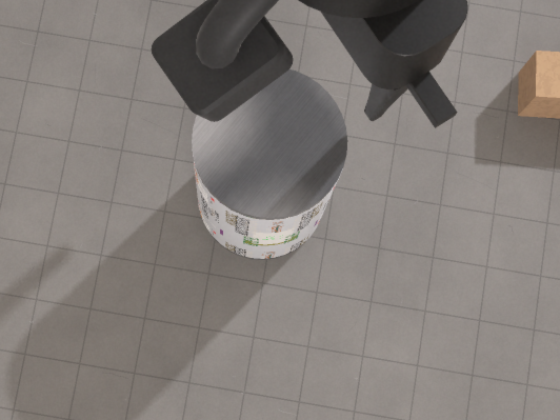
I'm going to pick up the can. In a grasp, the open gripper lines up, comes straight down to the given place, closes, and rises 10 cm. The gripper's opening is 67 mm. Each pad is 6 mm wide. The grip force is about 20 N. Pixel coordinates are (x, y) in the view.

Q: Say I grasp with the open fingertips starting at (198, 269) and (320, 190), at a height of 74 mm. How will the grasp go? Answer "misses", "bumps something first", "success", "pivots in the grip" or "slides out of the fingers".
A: bumps something first
